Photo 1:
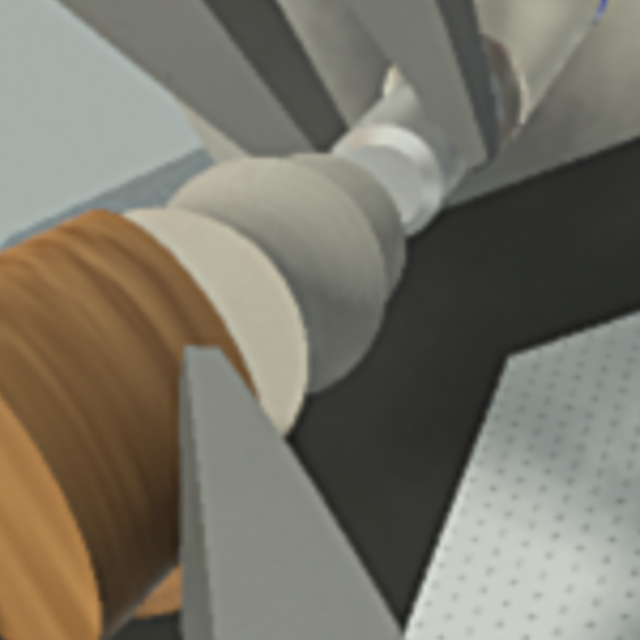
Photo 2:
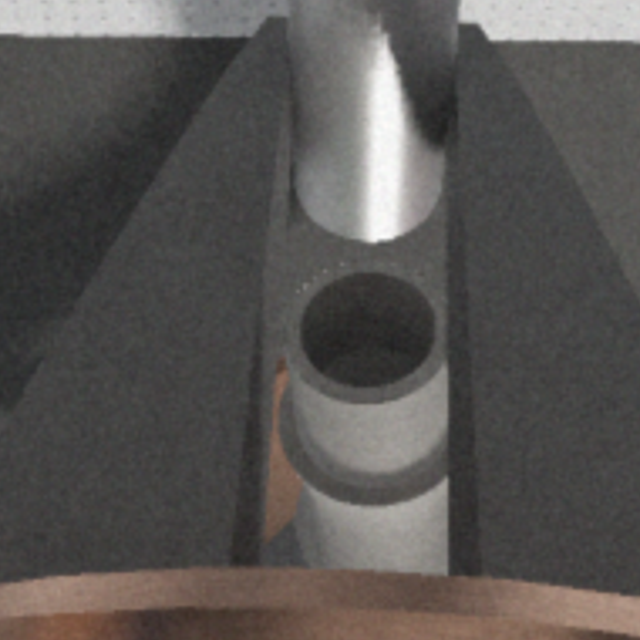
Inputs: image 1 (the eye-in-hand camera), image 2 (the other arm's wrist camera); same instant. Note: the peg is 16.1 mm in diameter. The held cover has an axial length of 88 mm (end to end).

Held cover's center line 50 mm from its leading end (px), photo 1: (163, 353)
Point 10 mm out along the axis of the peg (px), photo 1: (358, 210)
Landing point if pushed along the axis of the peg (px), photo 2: (372, 201)
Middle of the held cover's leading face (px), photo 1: (314, 243)
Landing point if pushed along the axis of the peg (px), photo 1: (374, 175)
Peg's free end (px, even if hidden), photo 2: (367, 188)
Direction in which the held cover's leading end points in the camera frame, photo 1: [0.46, -0.29, 0.84]
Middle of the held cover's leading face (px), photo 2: (367, 327)
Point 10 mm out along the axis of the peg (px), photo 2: (366, 237)
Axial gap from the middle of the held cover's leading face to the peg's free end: 28.0 mm
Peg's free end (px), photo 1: (377, 188)
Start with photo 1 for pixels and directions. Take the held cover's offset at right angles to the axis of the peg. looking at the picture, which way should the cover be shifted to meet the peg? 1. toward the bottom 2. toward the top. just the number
1
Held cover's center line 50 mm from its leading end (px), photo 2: (383, 517)
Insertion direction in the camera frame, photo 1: [0.45, -0.40, 0.80]
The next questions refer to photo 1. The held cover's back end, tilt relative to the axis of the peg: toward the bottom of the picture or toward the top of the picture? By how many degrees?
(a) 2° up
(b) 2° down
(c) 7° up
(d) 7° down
c
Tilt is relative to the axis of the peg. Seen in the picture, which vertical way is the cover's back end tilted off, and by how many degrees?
Up, 7°
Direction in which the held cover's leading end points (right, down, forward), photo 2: [-0.05, -0.73, -0.68]
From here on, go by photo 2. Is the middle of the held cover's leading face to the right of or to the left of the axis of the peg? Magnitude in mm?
Right, 0.6 mm
